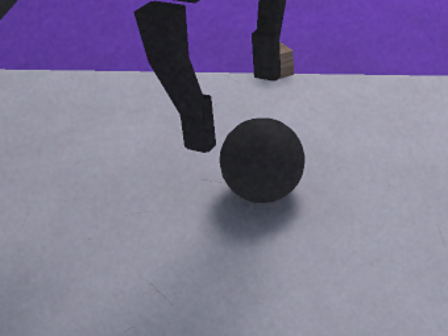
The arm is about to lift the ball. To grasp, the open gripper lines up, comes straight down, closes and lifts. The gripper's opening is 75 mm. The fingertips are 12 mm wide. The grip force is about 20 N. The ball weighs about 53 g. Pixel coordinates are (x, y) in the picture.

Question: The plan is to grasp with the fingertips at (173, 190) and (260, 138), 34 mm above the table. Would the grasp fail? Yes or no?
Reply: Yes
